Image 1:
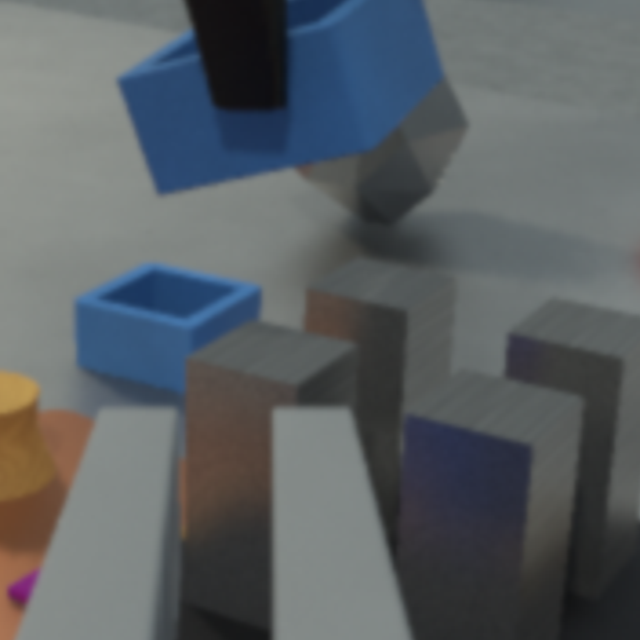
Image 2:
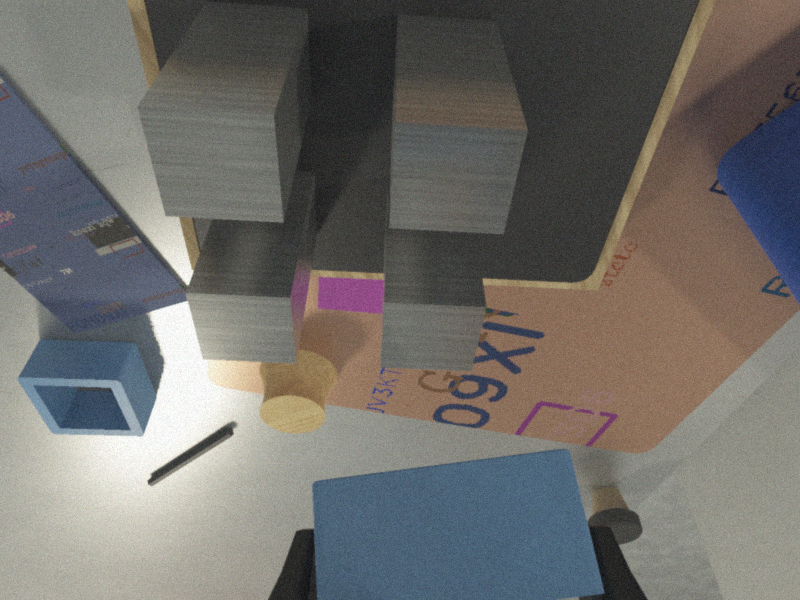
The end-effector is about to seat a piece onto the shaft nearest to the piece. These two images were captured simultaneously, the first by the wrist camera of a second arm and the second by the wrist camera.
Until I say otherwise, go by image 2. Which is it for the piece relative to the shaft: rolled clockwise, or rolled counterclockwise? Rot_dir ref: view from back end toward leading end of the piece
counterclockwise
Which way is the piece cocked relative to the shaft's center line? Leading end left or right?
left
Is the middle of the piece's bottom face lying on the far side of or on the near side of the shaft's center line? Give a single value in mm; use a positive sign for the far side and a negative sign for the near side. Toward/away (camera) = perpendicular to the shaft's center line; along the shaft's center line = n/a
-5.0
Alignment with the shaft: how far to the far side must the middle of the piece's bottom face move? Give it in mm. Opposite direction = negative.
5.0
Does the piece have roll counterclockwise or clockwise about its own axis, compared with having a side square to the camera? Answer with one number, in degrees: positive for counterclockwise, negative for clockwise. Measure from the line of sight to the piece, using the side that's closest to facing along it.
-1.5
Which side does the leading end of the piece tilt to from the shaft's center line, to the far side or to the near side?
near side
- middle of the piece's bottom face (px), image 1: (304, 134)
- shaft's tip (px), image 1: (273, 350)
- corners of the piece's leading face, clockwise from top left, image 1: (153, 197), (246, 120), (447, 74), (374, 150)
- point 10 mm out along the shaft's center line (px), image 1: (274, 297)
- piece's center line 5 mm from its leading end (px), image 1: (295, 105)
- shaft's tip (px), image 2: (430, 338)
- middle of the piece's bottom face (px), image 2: (440, 487)
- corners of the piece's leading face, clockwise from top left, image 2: (309, 481), (571, 446), (534, 491), (345, 515)
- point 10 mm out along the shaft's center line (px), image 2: (431, 373)
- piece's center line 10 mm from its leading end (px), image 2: (448, 546)
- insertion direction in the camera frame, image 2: [0.00, -0.70, 0.71]
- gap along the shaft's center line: 39.8 mm
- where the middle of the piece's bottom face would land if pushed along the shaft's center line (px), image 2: (432, 324)
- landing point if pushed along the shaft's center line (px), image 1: (297, 356)
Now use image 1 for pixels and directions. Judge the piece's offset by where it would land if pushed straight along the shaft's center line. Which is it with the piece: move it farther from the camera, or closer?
Move it farther from the camera, 2.5 mm.
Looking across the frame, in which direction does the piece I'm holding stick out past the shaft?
To the right.
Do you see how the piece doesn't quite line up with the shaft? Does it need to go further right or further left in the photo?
It needs to go further left.
